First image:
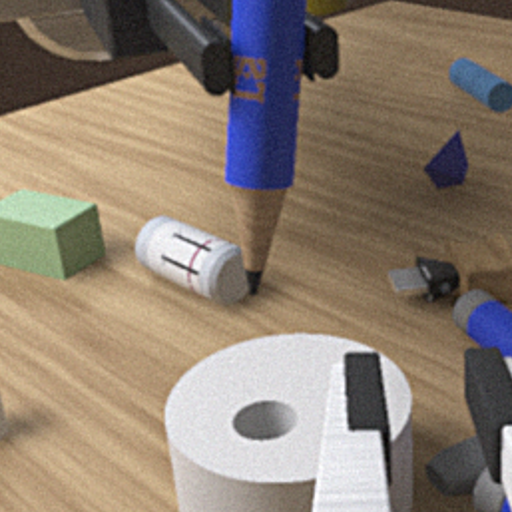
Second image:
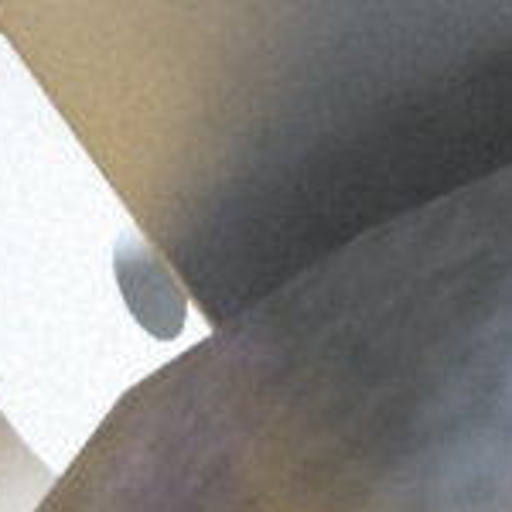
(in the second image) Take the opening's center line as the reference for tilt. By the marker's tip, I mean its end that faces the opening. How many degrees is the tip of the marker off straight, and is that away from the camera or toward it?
11°, away from the camera
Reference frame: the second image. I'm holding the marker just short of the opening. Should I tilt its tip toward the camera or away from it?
Toward the camera.
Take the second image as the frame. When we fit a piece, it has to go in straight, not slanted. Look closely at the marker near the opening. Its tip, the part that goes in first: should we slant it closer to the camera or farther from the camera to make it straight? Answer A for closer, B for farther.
A
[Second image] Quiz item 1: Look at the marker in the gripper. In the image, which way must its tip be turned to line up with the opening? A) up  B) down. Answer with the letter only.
A
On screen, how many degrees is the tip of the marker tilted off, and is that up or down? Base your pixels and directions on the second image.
7°, down
